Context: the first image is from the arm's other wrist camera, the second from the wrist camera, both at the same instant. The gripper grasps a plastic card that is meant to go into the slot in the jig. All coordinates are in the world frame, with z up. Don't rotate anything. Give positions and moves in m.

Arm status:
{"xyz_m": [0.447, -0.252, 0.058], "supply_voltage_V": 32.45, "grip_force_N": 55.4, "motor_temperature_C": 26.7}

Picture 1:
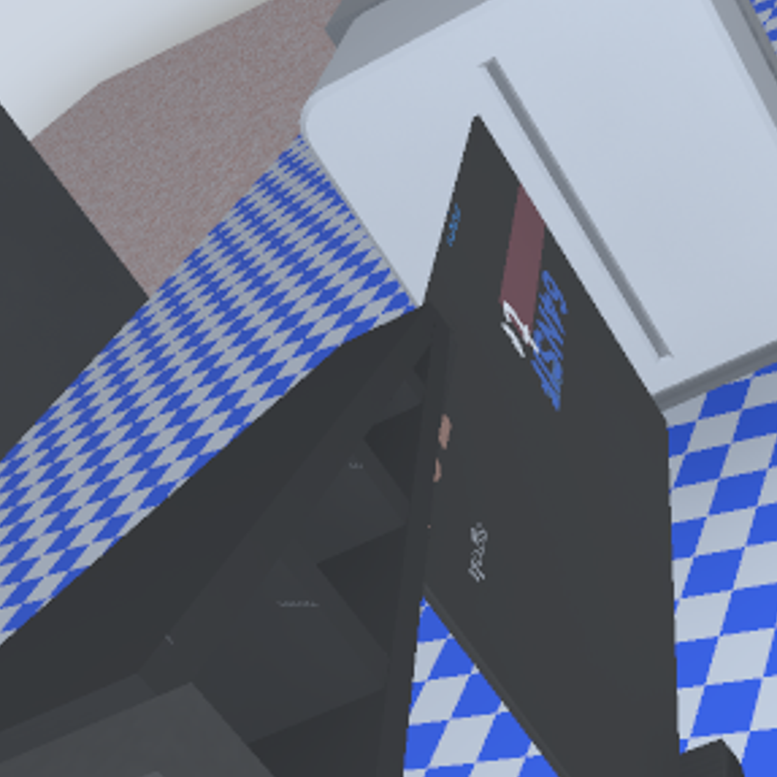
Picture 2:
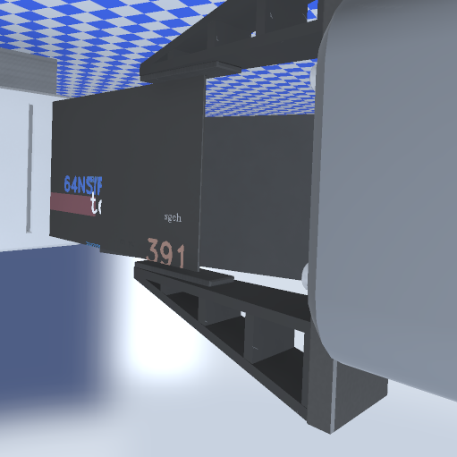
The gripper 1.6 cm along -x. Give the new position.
[0.431, -0.252, 0.058]

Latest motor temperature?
26.7 C
